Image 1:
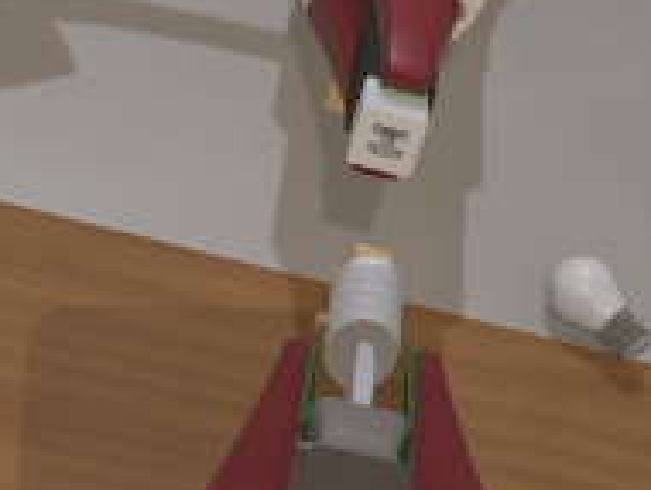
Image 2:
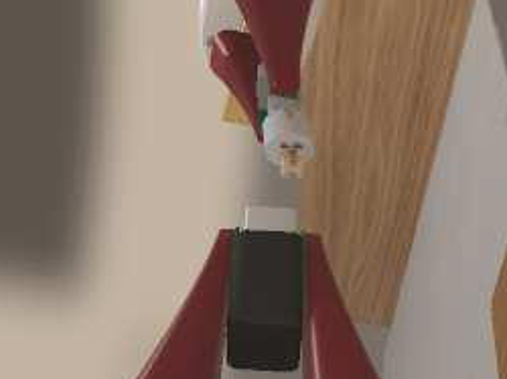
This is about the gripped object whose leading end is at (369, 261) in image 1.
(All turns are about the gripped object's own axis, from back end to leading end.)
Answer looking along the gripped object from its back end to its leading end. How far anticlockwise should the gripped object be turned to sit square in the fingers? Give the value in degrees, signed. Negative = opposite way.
10.9
